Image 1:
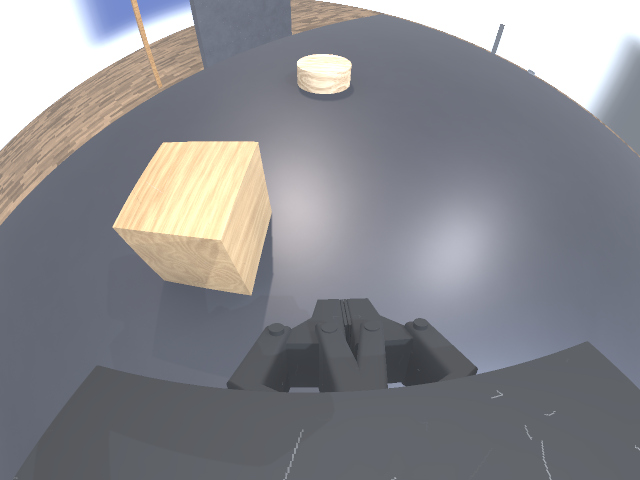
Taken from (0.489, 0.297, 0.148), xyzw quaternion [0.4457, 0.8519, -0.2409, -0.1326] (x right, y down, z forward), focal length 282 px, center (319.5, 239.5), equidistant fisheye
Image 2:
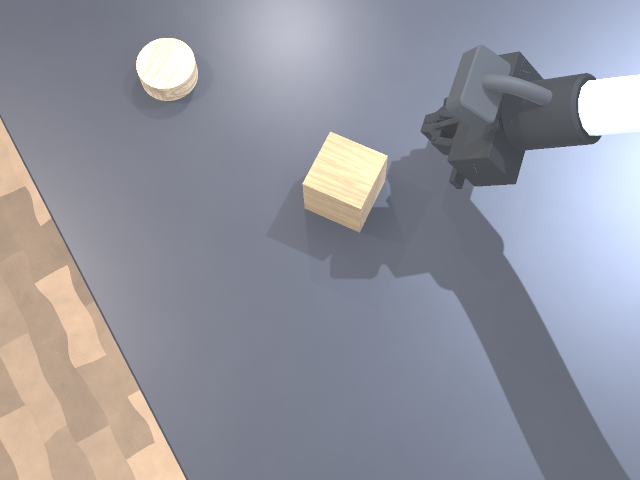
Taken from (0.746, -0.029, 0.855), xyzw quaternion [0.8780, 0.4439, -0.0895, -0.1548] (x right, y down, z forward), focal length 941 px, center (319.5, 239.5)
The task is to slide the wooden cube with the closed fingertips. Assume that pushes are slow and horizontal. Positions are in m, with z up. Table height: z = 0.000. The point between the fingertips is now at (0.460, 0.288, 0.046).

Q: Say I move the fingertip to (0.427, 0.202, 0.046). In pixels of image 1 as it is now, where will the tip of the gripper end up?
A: (238, 173)

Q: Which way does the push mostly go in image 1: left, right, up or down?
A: up

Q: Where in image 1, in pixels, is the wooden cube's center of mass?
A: (203, 217)

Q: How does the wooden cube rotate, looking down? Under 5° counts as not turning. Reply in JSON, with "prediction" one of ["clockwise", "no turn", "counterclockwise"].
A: {"prediction": "counterclockwise"}
